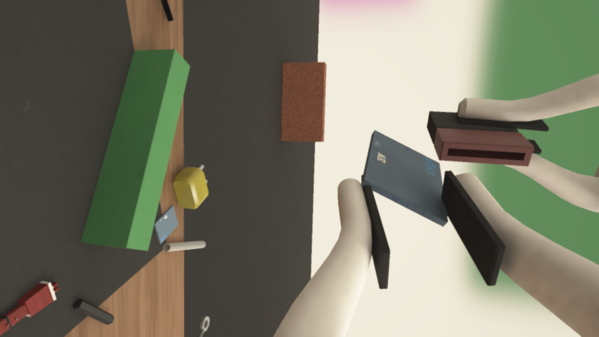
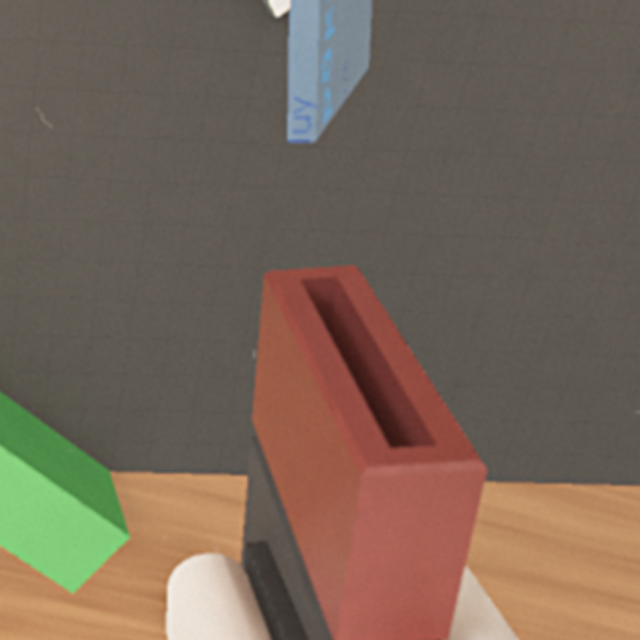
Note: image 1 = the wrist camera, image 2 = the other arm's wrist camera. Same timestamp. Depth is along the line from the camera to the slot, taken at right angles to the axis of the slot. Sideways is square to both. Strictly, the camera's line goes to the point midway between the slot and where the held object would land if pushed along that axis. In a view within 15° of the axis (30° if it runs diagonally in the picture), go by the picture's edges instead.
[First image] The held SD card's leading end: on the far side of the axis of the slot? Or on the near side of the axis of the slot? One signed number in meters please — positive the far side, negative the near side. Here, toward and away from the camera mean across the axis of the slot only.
-0.017

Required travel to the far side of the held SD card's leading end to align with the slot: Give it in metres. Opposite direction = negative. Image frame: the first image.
+0.017

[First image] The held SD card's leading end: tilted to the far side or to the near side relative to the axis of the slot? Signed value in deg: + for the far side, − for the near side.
-1

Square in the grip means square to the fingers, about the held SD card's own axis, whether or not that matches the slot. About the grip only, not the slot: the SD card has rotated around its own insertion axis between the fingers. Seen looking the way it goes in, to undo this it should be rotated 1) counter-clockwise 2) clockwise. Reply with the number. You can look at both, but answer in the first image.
1

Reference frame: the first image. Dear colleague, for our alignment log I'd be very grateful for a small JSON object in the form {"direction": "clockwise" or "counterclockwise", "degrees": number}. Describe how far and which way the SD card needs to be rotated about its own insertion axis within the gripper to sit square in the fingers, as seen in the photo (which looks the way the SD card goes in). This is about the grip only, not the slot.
{"direction": "counterclockwise", "degrees": 27}

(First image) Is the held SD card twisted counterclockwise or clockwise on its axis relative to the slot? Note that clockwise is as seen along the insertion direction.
Clockwise

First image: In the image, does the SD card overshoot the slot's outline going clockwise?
Yes.

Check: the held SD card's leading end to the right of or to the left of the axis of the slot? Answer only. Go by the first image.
Left

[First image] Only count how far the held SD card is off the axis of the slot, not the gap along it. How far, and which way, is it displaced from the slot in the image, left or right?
22 mm left

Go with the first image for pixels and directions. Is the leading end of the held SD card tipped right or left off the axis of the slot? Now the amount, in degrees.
5° right

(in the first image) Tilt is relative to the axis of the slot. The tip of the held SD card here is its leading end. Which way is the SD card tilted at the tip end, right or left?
Right

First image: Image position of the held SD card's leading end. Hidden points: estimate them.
(405, 148)

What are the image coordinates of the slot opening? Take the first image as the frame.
(485, 154)

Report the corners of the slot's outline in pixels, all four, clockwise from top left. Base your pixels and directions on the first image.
(448, 148), (525, 153), (523, 160), (447, 155)

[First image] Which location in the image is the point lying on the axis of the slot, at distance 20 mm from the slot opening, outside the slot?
(503, 182)

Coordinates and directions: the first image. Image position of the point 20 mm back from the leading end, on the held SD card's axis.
(404, 179)

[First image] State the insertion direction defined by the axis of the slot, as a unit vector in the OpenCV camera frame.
[0.18, -0.44, 0.88]

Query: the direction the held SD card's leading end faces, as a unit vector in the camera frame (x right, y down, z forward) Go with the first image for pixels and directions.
[0.25, -0.49, 0.83]

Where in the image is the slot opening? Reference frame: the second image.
(360, 352)

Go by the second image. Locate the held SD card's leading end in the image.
(331, 103)

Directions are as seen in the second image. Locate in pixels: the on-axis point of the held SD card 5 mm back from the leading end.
(333, 39)

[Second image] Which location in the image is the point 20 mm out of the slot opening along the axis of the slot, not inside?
(402, 47)

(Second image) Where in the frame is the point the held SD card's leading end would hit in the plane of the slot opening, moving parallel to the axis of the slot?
(320, 202)

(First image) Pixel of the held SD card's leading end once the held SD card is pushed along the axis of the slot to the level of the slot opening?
(403, 139)

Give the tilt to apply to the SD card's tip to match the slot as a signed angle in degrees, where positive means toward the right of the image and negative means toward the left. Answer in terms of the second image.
-4°
